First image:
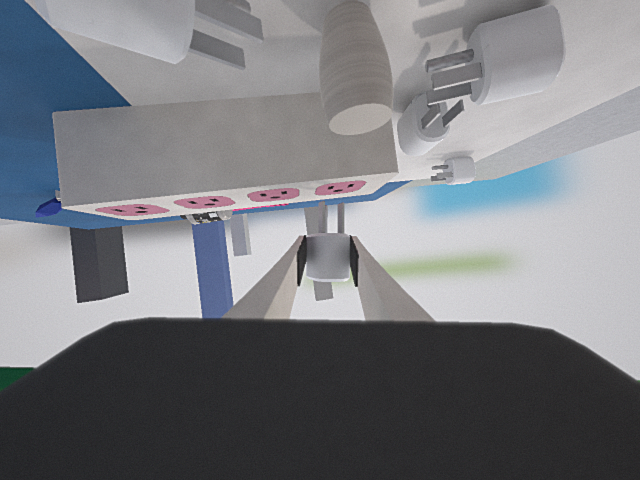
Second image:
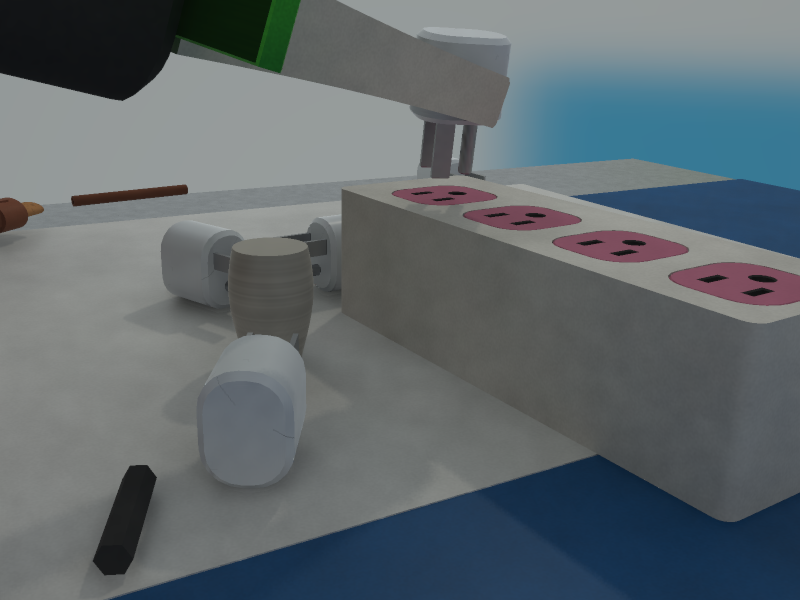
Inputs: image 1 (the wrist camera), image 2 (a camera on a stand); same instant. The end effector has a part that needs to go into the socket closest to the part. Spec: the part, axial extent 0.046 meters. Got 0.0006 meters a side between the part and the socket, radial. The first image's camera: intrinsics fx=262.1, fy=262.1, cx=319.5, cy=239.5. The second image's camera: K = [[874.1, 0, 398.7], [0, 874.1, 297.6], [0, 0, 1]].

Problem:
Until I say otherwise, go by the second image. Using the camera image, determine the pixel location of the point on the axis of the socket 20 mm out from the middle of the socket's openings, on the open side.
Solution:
(446, 138)

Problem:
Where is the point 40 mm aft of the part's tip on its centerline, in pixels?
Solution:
(462, 53)

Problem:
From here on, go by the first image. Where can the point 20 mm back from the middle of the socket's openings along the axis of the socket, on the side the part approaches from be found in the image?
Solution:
(343, 219)

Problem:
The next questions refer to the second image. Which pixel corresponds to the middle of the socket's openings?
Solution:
(444, 194)

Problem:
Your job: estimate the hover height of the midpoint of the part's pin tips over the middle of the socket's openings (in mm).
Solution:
9.8 mm

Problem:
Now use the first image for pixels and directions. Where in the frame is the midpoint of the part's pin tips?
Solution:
(327, 203)

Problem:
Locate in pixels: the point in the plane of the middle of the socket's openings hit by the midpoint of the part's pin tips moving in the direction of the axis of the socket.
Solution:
(325, 188)

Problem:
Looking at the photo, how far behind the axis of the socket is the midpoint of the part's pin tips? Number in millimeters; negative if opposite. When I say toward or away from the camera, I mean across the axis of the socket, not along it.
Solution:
-7.2

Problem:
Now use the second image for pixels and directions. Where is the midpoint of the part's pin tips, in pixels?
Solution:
(448, 172)

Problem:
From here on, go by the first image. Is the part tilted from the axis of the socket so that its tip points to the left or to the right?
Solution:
Right

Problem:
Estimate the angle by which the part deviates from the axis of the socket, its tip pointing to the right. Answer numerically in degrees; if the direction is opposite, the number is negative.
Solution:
8

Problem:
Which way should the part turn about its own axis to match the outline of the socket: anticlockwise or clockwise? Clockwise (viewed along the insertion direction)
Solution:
Anticlockwise

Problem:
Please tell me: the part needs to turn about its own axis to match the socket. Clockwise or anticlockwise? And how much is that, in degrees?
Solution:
Anticlockwise, 18 degrees

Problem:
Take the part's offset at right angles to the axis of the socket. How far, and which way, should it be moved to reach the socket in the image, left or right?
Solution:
8.4 mm right

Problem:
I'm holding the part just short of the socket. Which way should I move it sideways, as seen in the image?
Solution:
Right.

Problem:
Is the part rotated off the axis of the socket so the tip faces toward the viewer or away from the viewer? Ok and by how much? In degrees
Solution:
Away, 1 degree

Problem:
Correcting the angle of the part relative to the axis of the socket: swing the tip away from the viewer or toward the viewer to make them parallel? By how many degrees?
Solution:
Toward, 1 degree

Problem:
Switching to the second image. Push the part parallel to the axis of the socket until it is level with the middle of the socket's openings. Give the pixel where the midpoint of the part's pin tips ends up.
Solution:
(447, 201)

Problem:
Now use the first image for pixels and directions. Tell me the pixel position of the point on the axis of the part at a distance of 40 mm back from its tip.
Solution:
(327, 268)

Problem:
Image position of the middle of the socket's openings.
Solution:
(339, 188)

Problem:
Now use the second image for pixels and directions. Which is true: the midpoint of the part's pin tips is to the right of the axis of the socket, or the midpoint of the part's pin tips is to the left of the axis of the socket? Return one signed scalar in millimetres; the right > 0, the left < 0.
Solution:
1.1

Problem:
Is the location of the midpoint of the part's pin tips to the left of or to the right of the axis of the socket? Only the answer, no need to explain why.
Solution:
Right

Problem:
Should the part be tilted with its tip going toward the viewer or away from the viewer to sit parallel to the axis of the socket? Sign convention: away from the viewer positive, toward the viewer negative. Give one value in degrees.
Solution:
-6

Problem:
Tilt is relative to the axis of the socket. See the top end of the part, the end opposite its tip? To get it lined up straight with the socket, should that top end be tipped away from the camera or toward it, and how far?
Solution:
Away from the camera, 6 degrees.

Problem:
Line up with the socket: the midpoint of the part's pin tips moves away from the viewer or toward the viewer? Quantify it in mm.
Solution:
Away, 11.0 mm
